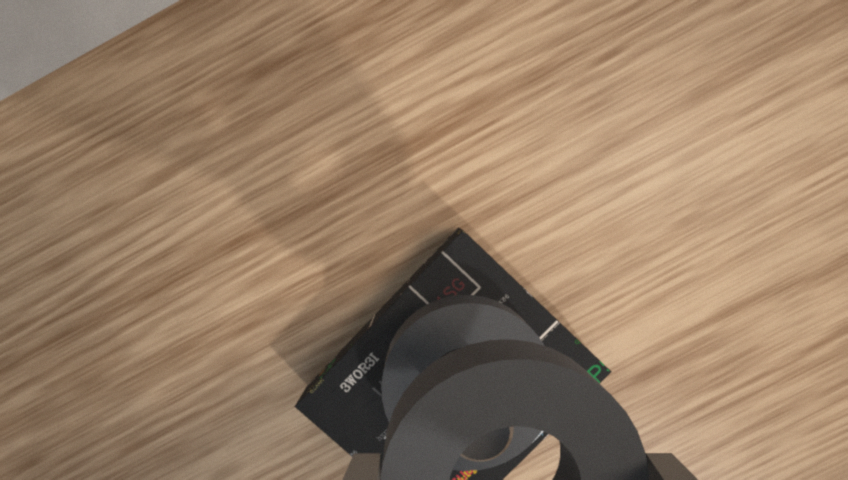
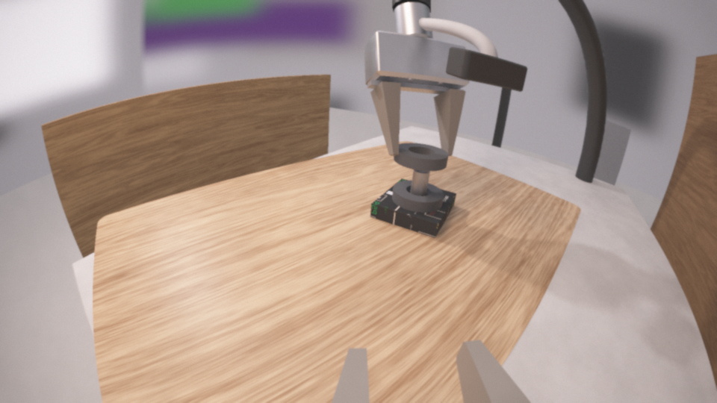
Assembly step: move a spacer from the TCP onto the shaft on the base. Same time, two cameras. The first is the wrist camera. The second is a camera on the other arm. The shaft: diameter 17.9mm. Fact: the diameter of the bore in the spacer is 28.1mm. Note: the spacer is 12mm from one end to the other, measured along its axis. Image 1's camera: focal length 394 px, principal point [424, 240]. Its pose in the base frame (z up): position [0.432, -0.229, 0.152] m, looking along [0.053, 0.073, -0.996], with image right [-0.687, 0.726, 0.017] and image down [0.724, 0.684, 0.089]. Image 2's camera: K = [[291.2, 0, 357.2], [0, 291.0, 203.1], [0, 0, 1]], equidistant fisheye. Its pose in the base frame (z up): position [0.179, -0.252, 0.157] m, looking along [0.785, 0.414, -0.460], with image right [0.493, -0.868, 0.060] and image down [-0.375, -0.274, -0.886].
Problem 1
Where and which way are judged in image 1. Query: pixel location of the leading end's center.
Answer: [502, 453]

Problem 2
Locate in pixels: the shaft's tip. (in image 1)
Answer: [481, 432]

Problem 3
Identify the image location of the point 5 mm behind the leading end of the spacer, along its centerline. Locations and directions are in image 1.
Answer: [507, 467]

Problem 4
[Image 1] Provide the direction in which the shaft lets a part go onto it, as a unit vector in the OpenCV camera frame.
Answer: [-0.02, -0.09, 1.00]

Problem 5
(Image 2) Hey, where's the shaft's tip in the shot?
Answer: [422, 169]

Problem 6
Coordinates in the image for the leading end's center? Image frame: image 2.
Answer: [420, 161]

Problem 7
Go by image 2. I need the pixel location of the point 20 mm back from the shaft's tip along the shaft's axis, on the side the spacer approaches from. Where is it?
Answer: [424, 151]

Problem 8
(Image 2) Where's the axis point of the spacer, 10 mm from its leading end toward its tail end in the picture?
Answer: [421, 152]

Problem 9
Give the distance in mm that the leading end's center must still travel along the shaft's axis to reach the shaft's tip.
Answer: 9 mm

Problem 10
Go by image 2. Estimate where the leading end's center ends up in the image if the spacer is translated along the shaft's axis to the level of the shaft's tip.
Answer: [418, 169]

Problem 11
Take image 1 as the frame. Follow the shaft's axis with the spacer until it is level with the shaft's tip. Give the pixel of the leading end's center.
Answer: [494, 432]
